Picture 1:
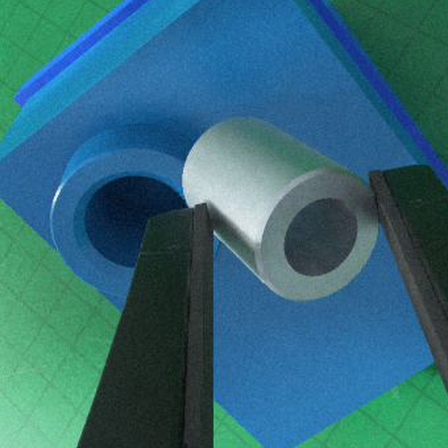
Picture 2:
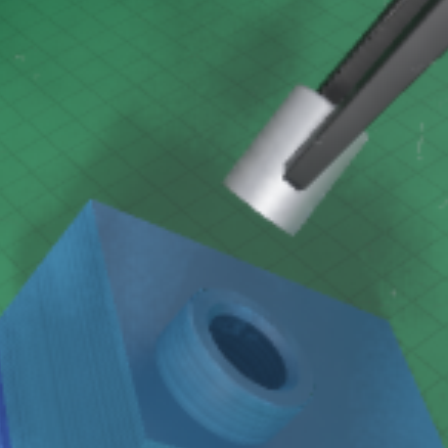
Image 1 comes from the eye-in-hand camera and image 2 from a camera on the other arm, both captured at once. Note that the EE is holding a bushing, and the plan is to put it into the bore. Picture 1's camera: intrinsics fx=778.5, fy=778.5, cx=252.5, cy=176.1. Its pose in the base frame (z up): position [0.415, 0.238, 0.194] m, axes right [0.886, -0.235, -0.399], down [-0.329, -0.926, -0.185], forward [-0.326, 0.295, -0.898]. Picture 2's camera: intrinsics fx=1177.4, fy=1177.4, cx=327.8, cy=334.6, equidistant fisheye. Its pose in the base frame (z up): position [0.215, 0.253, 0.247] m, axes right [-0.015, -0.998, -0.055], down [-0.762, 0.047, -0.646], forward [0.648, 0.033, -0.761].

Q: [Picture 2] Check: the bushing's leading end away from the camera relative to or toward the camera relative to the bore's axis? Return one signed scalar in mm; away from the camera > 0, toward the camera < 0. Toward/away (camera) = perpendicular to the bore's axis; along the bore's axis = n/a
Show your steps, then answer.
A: Picture 2: leading end at (257, 209), bore at (254, 345)
Picture 1: leading end at (238, 173), bore at (137, 228)
Let g be the gap along the axis, d the offset away from picture 2's camera, and s the offset to the right in picture 2
s ≈ -16.7 mm
In picture 2 it looks 19.0 mm out along the axis: 0.87 g + 0.48 d + 0.02 s = 19.0
In picture 1 it looks 12.7 mm across the axis (right is positive): 0.98 d + 0.18 s = 12.7
Solving: g = 13.4 mm, d = 16.0 mm
So: 16.0

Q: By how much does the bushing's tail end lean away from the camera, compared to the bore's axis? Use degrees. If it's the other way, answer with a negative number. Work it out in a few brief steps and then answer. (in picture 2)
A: If it were straight, the bushing would be seen about 66° from end-on
It's seen about 89° from end-on
Its tail end leans 89 - 66 = 23° away from the camera, so its leading end points toward the camera
So: 23

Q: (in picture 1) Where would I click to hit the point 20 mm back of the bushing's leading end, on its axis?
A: (306, 225)

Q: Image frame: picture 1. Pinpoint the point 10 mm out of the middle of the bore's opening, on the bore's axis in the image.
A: (131, 260)

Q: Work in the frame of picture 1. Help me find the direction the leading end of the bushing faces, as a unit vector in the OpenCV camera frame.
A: [-0.43, -0.32, 0.85]

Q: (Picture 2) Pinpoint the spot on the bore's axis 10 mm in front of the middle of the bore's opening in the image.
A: (288, 310)

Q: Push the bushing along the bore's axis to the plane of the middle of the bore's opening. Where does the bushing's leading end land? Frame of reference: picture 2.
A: (215, 256)

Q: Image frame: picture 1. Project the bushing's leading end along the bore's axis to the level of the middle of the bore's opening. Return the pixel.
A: (235, 137)

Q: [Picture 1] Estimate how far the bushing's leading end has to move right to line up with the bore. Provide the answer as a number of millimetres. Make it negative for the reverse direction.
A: -14.8

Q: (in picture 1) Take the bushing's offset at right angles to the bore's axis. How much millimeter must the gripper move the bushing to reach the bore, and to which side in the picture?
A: 14.8 mm to the left
